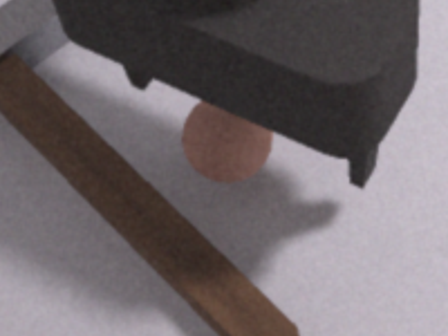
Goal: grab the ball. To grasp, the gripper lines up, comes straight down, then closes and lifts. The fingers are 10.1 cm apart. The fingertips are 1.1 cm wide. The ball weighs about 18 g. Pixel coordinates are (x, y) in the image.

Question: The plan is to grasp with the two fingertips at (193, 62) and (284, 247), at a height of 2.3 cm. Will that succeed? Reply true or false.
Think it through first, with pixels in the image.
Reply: Way in: clear.
The fingers overlap it by 1.6 cm from their tips.
Width at the pads: 3.7 cm
Once gripped, the pads press on it about 10° from head-on.
Weight: about 18 g
Center of mass: (227, 137), 0.1 cm horizontally from the middle of where it's gripped
The pads can hold that.
Answer: true
